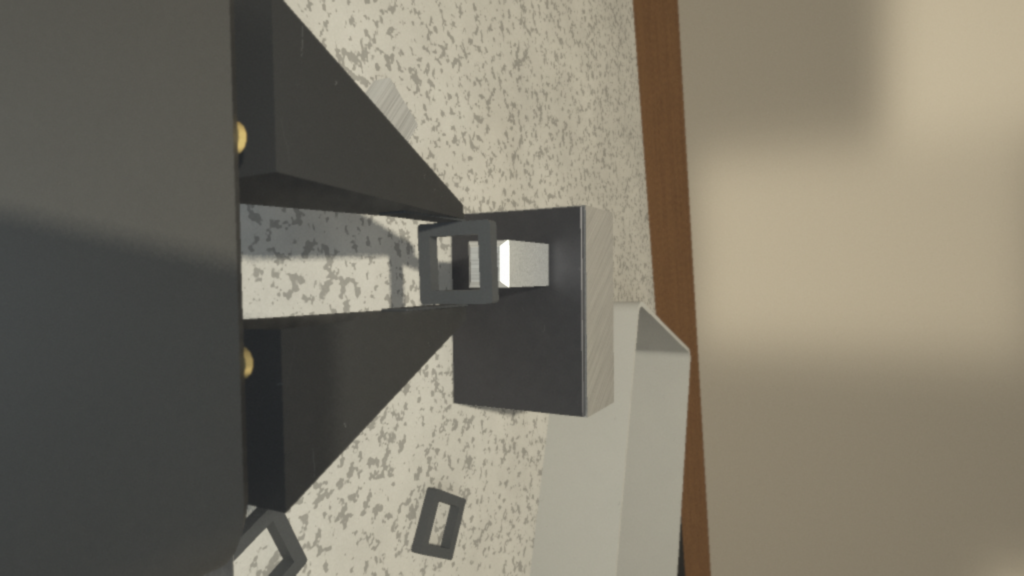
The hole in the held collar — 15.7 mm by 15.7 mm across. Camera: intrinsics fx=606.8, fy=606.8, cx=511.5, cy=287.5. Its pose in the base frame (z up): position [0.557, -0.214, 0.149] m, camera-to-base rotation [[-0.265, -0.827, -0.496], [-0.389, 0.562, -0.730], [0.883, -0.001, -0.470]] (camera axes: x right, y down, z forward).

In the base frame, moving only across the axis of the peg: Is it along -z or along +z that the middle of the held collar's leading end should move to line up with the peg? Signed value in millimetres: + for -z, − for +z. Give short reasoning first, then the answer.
Move down in the image ≈ 0.1 mm, along [-0.84, 0.54, -0.04]
Move farther from the camera ≈ 4.3 mm, along [0.04, -0.02, -1.00]
z: 0.1 × -0.04 + 4.3 × -1.0 = -4.3 mm
Answer: +4.3

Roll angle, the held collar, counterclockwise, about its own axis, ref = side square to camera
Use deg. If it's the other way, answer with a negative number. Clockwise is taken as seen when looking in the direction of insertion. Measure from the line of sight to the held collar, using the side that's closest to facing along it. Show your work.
Across its leading end, its midline runs from (459, 222) to (463, 302)
Square to the camera, that would run from (460, 222) to (462, 302)
So it's rolled about 1° counterclockwise
Answer: +1

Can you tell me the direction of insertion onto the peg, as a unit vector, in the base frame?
[-0.55, -0.84, 0.00]

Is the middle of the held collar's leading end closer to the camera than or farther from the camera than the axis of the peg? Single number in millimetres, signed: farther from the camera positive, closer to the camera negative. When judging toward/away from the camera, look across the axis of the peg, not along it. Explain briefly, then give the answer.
Leading end at (461, 262), peg at (485, 264)
Gap along the axis ≈ 21.0 mm
Pushed straight on, it lands at (497, 263)
Its miss has a component of 11.6 px closer to the camera
Scale that way ≈ 2.69 px/mm
Offset = 11.6 / 2.69 = 4.3 mm
Answer: -4.3

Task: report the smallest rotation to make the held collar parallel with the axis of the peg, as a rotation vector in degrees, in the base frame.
[-4, 3, -1]

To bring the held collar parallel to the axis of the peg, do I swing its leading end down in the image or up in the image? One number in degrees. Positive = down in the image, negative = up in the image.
+1

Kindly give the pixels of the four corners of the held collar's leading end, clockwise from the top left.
(425, 225), (496, 220), (499, 302), (428, 303)

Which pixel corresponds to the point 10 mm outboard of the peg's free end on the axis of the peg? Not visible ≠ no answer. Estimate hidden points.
(469, 263)

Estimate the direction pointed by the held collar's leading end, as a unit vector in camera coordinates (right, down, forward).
[0.39, -0.04, 0.92]

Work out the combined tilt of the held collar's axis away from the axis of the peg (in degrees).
5
